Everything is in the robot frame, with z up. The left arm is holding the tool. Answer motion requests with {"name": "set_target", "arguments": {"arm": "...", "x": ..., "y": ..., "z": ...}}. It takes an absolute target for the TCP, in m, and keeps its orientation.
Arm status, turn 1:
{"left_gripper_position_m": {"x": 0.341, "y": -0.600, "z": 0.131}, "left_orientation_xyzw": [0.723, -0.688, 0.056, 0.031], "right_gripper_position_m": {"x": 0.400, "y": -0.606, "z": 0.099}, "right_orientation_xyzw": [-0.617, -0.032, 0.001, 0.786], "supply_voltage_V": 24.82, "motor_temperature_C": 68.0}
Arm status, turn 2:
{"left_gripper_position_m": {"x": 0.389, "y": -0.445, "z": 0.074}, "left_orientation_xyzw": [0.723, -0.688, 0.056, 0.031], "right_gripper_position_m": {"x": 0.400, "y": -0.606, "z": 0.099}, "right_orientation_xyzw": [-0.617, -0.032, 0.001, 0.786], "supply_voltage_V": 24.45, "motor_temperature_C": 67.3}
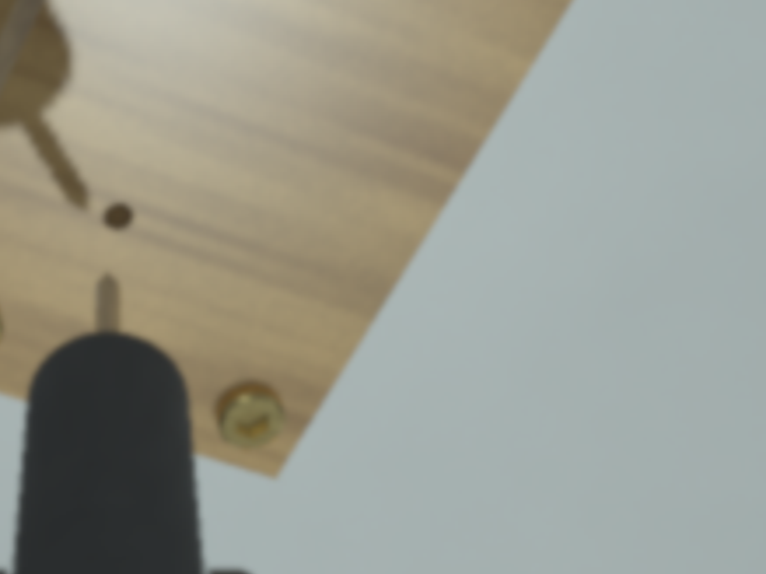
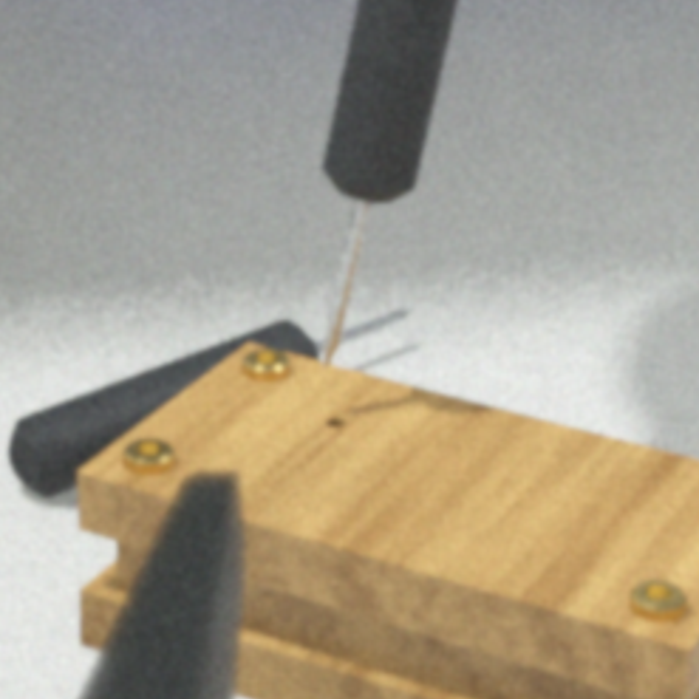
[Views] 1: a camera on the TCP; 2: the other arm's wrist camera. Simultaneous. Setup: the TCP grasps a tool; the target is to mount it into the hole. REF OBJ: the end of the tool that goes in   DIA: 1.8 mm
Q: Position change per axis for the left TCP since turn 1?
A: {"x": 0.048, "y": 0.155, "z": -0.057}

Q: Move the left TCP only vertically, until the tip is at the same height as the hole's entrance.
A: {"name": "set_target", "arguments": {"arm": "left", "x": 0.389, "y": -0.445, "z": 0.068}}
